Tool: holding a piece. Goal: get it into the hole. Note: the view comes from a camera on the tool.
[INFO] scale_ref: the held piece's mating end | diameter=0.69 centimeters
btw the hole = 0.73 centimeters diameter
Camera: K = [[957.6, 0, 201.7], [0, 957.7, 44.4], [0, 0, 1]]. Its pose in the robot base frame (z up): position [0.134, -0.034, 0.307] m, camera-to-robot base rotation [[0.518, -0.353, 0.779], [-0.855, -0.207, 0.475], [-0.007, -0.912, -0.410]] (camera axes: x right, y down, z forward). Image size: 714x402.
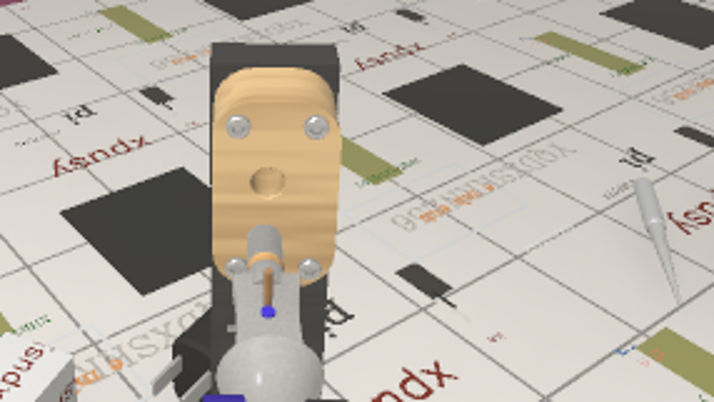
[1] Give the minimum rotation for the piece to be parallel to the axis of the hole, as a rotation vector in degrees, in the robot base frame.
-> [0, 0, 0]
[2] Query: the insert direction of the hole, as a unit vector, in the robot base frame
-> [0.87, 0.49, 0.00]
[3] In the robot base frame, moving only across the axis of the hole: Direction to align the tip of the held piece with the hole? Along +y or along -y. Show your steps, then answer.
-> Move right ≈ 1.4 mm, along [0.49, -0.87, 0.06]
Move farther from the camera ≈ 0.1 mm, along [0.03, -0.05, -1.00]
y: 1.4 × -0.87 + 0.1 × -0.05 = -1.2 mm
Final answer: -y
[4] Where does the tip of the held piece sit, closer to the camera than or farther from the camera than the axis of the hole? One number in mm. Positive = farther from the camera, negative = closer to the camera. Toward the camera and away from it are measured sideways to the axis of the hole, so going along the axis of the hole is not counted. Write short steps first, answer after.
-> Tip at x=264, y=238, hole at x=268, y=183
Gap along the axis ≈ 20.1 mm
Pushed straight in, it lands at x=261, y=182
Its miss has a component of 0.4 px closer to the camera
Scale that way ≈ 3.96 px/mm
Offset = 0.4 / 3.96 = 0.1 mm
Final answer: -0.1
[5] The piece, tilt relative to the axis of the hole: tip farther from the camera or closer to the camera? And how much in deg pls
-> 0°
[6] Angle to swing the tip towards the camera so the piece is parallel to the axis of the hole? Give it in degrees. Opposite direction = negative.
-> 0
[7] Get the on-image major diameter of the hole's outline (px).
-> 34 px
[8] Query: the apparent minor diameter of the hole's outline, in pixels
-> 29 px
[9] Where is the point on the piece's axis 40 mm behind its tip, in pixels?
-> x=270, y=388
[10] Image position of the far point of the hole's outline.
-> x=268, y=197
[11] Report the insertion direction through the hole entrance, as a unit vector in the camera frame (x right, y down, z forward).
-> [0.03, -0.41, 0.91]
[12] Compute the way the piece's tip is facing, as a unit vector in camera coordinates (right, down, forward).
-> [0.03, -0.41, 0.91]
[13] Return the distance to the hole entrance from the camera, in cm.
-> 20.9 cm
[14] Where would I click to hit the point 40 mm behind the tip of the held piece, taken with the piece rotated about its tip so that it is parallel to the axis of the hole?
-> x=270, y=388
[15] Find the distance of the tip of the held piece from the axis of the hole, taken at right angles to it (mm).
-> 1.4 mm
